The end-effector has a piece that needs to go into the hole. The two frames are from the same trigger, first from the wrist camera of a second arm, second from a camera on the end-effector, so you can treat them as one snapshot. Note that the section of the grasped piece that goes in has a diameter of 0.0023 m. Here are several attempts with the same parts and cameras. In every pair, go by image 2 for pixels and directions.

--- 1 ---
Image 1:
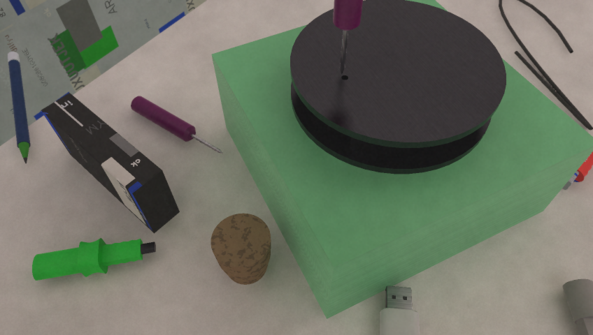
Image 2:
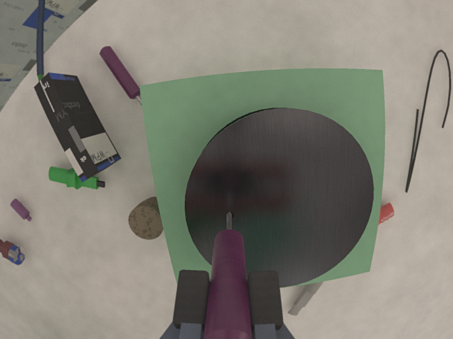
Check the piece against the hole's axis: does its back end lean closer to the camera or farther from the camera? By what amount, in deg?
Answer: 0°
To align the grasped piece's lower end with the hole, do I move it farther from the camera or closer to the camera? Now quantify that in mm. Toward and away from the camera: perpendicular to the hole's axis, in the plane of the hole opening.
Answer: 2.2 mm farther
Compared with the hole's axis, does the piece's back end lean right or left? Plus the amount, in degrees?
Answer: 0°

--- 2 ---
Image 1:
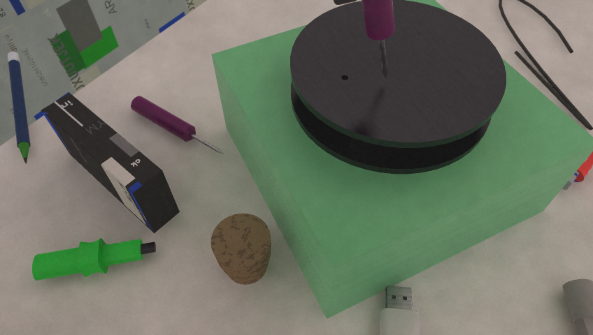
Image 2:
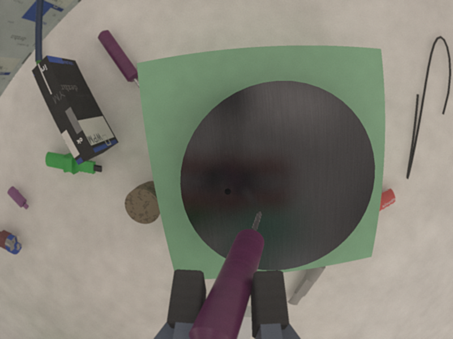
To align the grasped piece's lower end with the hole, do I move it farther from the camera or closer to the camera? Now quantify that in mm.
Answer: 11.0 mm closer
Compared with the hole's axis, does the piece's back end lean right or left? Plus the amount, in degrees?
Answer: 14° left

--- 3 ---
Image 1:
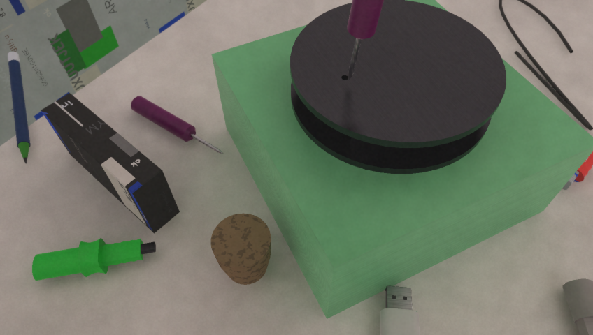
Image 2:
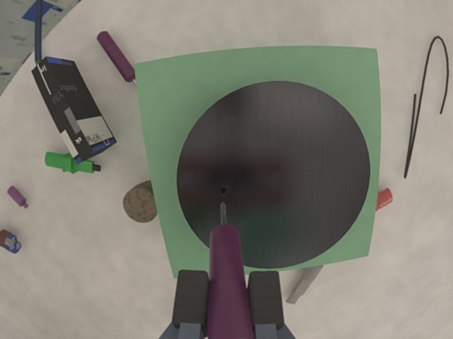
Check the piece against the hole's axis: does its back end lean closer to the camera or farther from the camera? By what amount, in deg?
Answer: 5° farther
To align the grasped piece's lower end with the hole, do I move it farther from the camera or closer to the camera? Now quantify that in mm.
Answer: 4.6 mm closer
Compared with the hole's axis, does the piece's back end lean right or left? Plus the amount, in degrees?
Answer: 3° right
